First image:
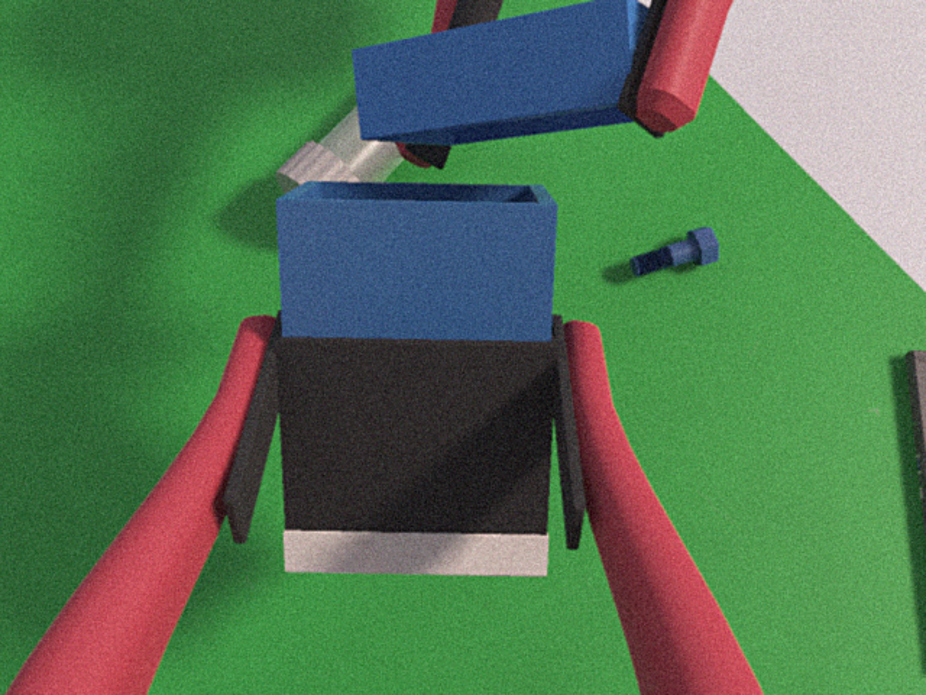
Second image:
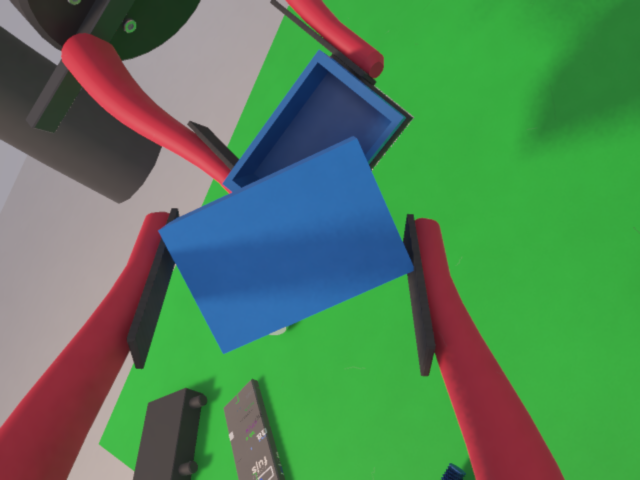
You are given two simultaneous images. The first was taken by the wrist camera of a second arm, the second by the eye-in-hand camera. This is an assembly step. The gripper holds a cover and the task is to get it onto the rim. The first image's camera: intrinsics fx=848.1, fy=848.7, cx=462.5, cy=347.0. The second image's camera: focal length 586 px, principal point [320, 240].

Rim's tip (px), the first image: [421, 191]
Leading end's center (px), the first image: [525, 128]
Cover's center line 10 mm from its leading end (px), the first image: [521, 63]
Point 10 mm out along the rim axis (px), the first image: [421, 124]
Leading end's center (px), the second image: [290, 236]
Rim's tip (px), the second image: [309, 151]
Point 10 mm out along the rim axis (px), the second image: [300, 154]
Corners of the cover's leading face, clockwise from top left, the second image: [174, 218], [353, 136], [405, 254], [232, 330]
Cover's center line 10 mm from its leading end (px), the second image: [288, 246]
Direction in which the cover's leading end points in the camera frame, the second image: [0.00, -0.21, 0.98]
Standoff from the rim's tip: 9.3 mm
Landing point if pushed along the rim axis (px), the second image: [299, 229]
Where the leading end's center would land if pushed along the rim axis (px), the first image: [523, 186]

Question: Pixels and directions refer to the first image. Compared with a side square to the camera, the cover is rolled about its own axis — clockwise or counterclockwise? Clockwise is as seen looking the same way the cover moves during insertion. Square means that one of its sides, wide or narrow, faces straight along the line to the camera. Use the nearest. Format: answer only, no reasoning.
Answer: Clockwise

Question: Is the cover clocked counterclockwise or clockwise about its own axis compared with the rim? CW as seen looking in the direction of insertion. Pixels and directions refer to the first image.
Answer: Clockwise

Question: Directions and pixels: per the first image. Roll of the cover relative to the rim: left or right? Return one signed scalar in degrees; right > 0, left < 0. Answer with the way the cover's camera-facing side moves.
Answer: -27.5

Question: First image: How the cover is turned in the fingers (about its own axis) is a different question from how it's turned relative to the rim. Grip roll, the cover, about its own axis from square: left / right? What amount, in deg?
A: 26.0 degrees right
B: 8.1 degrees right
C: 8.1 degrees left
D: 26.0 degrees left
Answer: A

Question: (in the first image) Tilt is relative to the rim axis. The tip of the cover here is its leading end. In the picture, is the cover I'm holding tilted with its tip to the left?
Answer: No

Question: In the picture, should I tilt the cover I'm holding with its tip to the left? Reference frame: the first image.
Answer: Yes

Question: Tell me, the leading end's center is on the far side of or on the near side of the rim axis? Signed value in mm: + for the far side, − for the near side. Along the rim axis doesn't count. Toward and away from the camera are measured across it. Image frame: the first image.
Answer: 9.7

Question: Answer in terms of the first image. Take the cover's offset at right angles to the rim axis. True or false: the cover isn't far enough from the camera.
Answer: False

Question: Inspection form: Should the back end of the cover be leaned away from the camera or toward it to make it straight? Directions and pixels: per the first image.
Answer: The back end should be leaned 8.2° toward the camera.
